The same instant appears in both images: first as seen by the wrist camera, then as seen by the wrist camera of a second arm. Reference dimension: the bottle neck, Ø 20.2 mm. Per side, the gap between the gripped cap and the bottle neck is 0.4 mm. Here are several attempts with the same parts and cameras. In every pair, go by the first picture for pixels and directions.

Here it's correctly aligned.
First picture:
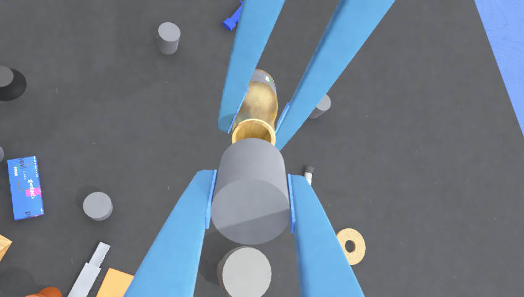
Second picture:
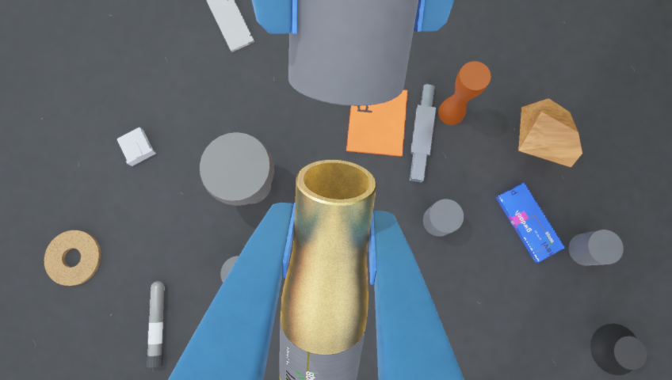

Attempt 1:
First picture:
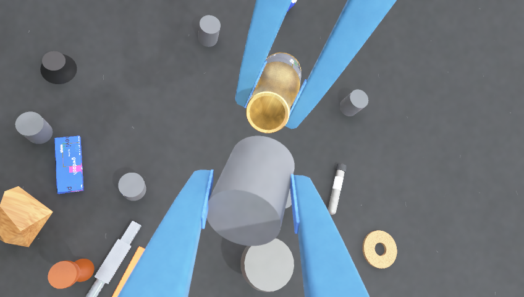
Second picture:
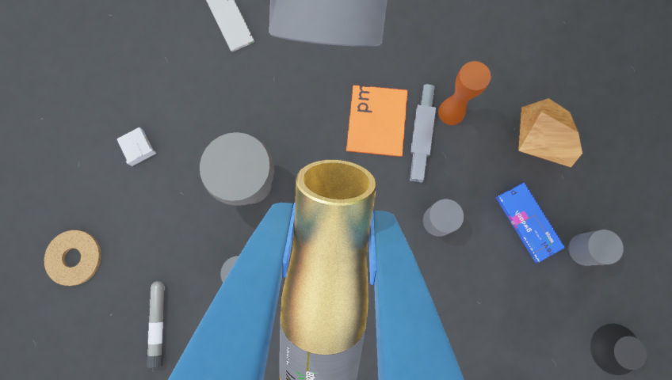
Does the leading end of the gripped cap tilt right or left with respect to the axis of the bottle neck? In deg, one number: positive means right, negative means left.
2
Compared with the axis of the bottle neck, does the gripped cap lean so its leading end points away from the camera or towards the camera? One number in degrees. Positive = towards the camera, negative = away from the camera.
12
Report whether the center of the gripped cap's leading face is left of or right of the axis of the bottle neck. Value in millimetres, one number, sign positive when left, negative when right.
-4

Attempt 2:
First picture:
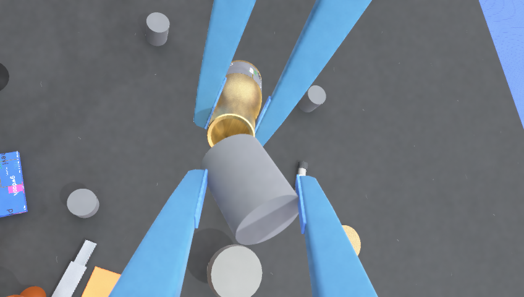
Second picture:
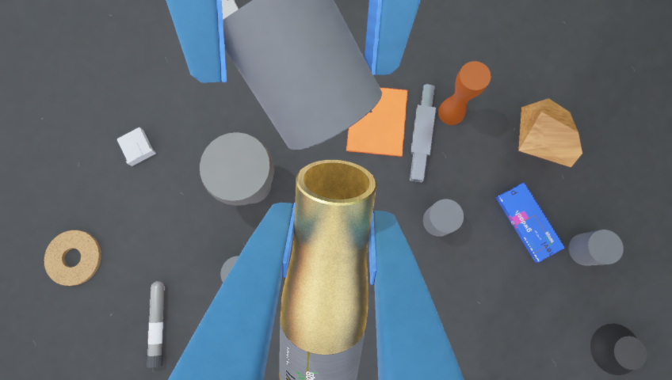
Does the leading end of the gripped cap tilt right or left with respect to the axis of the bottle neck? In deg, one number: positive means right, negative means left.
-31
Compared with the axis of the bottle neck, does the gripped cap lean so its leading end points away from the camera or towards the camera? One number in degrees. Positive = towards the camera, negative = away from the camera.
16
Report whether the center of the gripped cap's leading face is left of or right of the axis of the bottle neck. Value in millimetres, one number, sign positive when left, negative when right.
-1

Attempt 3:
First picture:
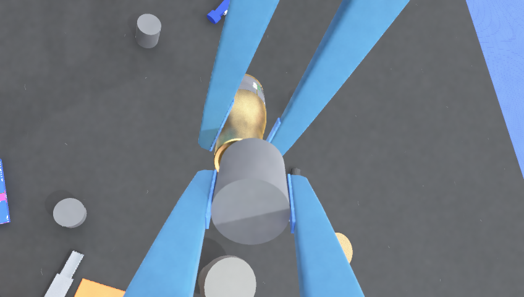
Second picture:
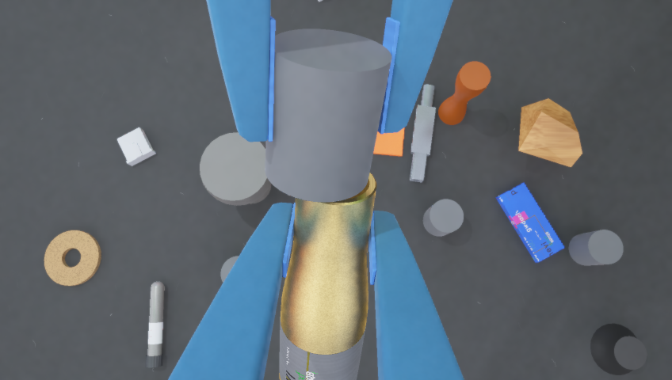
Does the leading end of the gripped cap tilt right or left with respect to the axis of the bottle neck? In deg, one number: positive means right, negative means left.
2
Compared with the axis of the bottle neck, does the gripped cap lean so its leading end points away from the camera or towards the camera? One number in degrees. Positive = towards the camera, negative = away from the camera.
-2
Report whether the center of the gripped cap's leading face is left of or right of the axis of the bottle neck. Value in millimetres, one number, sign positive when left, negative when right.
-5
